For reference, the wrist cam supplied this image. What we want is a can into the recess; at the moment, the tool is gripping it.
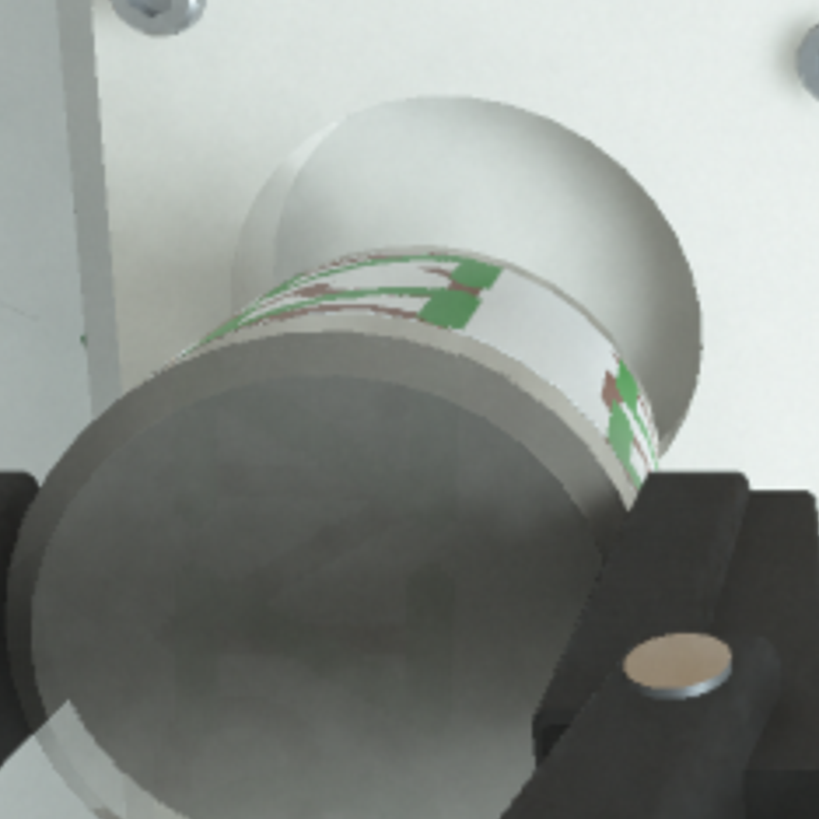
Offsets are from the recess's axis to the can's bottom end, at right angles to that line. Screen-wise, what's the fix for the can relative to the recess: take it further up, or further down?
Take it further up on the screen.
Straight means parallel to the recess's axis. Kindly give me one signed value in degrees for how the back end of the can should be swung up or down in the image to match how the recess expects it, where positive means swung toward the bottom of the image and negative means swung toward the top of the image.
+7.1°
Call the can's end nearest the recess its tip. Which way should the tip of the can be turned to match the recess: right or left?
Right
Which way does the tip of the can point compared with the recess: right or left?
Left
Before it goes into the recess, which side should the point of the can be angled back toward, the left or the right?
It should be angled back toward the right.
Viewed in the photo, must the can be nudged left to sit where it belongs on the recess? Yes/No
Yes
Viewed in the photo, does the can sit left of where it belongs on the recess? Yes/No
No
